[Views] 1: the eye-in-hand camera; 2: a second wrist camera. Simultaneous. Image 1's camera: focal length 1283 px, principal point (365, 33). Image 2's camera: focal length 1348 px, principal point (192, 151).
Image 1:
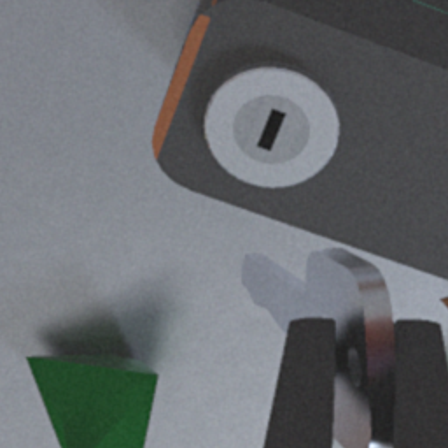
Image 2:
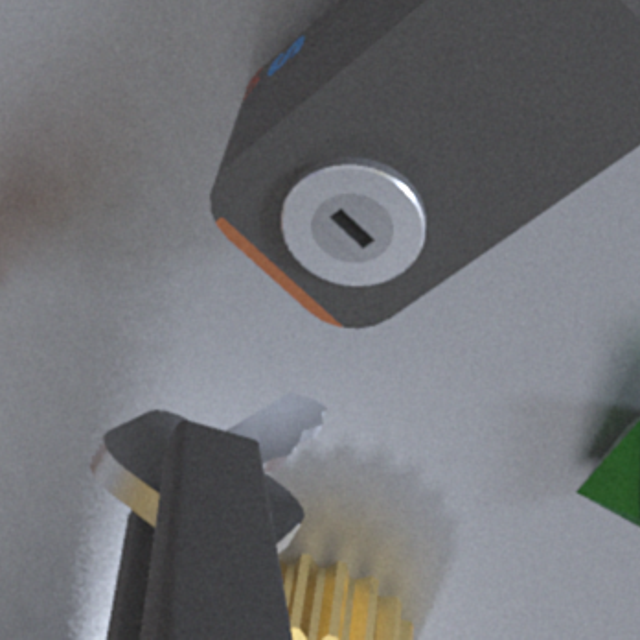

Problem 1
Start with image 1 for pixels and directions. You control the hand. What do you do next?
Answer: Swing the gripped key's tail end 16° left and 26° away from the camera, pivoting on its tip. Turn it 21° clockwise, as seen from its tail end. Move the gripped key 0.8 mm away from the camera. Then push it straight in.
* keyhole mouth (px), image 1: (271, 129)
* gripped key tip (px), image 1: (248, 275)
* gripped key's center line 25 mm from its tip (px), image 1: (301, 314)
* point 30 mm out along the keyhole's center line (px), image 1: (255, 222)
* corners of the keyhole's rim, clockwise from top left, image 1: (272, 107), (286, 113), (270, 151), (256, 146)
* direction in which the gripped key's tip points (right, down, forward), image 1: [-0.34, -0.01, 0.94]
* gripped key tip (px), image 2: (317, 409)
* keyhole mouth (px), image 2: (352, 228)
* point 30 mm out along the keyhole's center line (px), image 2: (333, 342)
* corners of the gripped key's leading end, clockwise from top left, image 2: (313, 398), (327, 408), (320, 420), (306, 411)
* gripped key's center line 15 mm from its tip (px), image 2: (282, 433)
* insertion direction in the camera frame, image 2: [0.19, -0.49, 0.85]
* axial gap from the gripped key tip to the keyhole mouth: 45.4 mm
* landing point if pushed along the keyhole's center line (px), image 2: (348, 224)
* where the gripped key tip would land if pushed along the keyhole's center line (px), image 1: (273, 125)
